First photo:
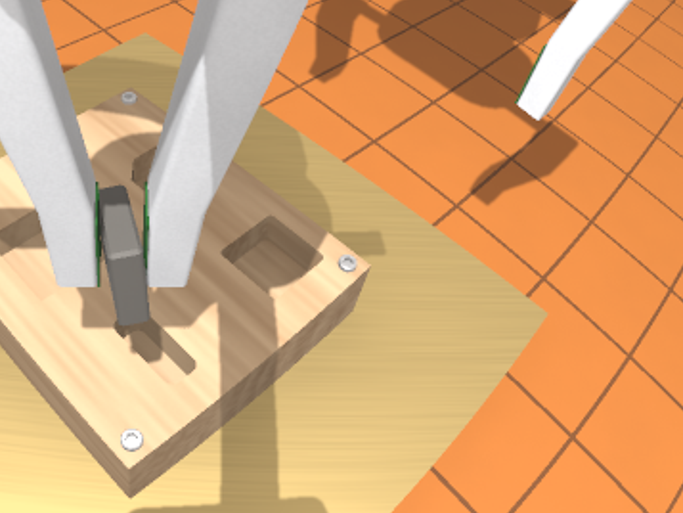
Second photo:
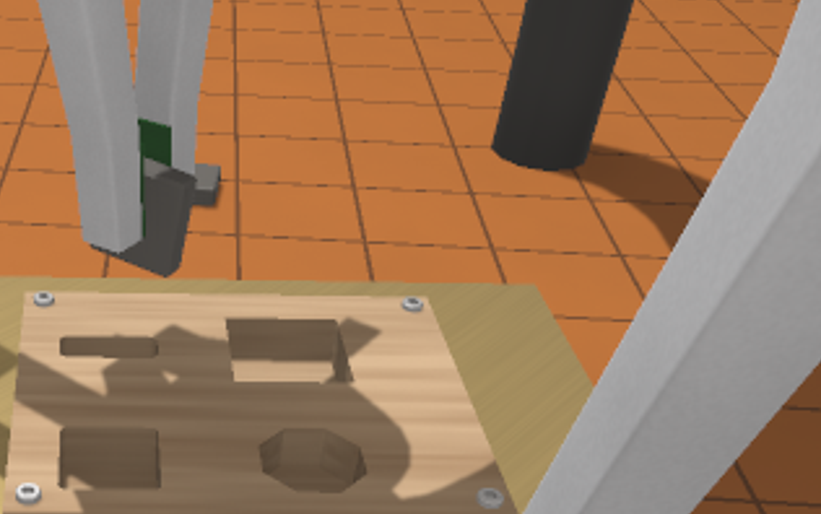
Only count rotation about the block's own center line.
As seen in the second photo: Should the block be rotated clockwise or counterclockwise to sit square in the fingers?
clockwise

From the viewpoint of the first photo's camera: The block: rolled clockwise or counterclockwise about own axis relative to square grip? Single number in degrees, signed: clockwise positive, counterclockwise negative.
-10

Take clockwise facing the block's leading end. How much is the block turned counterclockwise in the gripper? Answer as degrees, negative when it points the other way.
-10

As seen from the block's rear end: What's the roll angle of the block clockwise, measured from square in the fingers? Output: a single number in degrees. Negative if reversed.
-10
